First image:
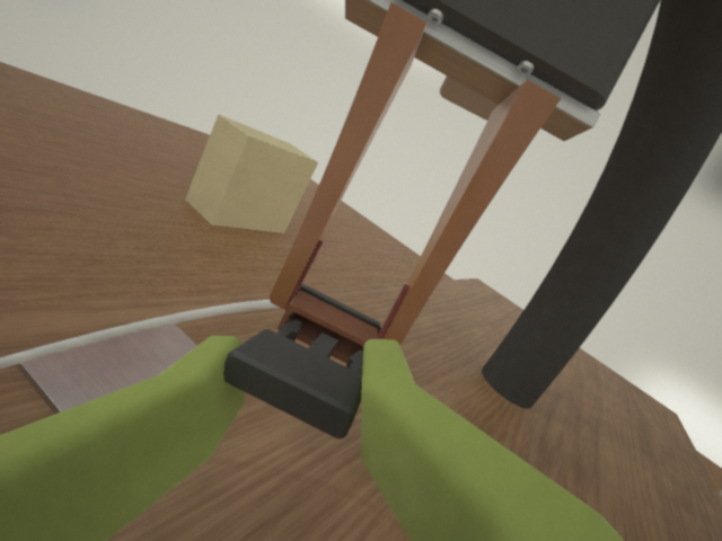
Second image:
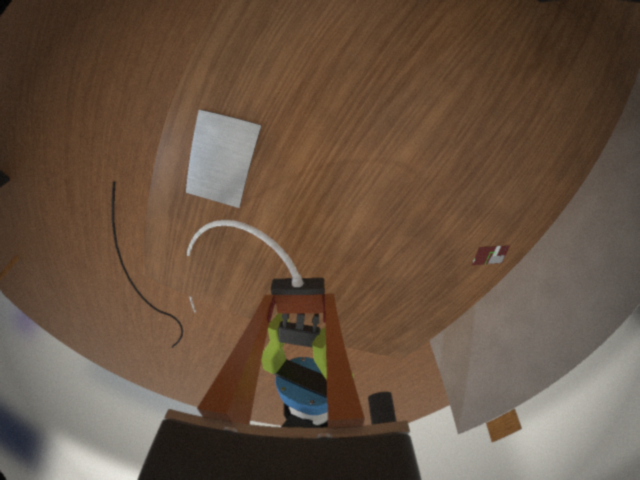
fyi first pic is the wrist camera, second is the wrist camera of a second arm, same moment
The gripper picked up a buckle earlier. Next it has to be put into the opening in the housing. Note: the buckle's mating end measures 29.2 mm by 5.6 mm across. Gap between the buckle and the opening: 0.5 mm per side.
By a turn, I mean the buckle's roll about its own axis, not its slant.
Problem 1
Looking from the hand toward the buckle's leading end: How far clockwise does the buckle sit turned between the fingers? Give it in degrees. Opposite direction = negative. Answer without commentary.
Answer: +22

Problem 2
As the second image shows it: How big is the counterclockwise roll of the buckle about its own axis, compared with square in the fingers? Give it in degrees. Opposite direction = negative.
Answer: +22

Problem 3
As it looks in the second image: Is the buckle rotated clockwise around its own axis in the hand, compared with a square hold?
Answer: no

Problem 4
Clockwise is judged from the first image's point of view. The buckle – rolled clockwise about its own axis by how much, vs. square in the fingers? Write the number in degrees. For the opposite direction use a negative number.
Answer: +22

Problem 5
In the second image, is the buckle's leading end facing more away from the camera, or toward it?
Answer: toward
